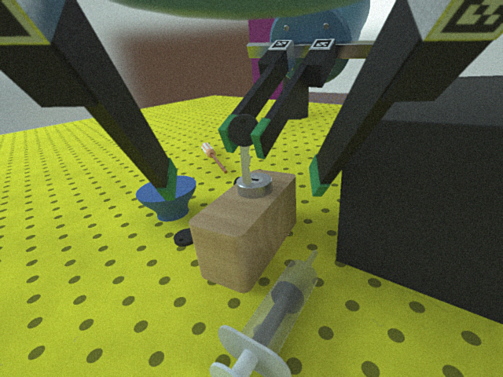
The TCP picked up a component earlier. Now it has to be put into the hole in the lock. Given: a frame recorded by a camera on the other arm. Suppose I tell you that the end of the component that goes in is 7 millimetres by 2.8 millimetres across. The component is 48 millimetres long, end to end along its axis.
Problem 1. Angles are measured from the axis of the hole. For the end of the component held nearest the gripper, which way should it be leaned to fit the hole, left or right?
left
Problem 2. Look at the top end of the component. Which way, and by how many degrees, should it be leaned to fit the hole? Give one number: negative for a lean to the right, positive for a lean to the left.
+2°
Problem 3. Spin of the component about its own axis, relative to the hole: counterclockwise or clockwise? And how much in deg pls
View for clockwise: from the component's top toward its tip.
Hard to tell from this view: somewhere between 9° counterclockwise and 56° counterclockwise. I'd look again from closer, or from another side.
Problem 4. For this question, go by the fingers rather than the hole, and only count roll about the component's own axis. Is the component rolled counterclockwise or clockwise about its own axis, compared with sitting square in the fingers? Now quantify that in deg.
Unclear from this view: probably between 16° counterclockwise and 62° counterclockwise. I'd look again from closer, or from another side.
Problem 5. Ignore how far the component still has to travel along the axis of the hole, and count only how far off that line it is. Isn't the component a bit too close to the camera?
Yes
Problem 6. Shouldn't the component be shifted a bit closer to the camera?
No
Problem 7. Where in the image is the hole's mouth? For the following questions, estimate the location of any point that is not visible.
[254, 179]
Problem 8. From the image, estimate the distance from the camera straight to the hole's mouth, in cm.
19.1 cm
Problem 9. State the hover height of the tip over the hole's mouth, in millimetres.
0.2 mm
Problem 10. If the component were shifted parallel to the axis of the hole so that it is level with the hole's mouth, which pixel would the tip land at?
[248, 184]
